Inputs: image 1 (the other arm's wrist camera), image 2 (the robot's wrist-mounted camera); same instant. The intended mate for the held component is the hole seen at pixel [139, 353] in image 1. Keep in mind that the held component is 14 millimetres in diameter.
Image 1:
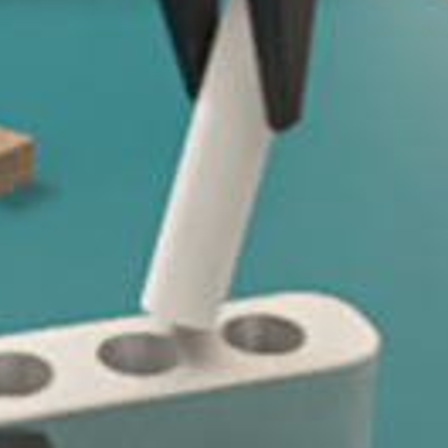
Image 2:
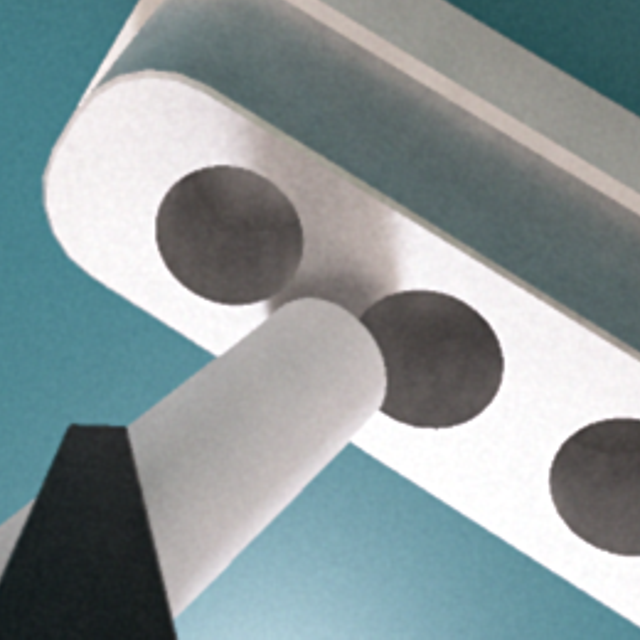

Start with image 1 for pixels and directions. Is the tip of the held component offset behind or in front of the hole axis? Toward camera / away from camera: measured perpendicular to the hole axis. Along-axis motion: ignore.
behind
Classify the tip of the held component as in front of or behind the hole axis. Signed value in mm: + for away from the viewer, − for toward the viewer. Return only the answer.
7.6
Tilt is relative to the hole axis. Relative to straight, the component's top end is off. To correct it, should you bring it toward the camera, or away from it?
toward
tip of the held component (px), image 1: (178, 314)
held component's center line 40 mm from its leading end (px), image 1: (240, 100)
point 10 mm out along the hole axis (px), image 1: (140, 303)
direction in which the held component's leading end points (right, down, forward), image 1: [-0.26, 0.96, 0.13]
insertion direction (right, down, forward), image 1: [0.01, 0.93, 0.36]
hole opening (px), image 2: (425, 360)
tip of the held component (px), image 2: (322, 364)
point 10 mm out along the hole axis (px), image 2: (421, 412)
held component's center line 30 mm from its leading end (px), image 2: (165, 504)
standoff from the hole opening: 3.9 mm
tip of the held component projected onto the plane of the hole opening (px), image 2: (326, 345)
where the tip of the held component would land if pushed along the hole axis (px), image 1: (178, 333)
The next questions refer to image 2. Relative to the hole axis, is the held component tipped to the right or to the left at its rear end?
left
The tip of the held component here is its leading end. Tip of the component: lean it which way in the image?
Left
